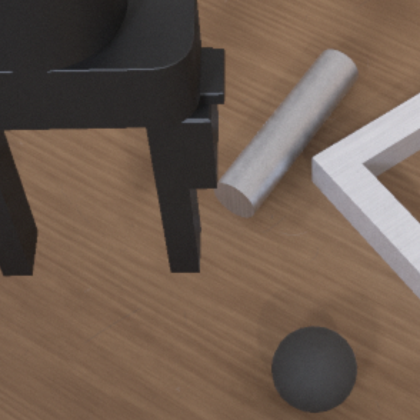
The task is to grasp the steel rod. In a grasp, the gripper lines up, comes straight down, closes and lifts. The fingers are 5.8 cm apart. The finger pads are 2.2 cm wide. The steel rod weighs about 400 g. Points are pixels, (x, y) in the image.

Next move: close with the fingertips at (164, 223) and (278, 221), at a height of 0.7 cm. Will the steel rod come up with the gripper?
No.
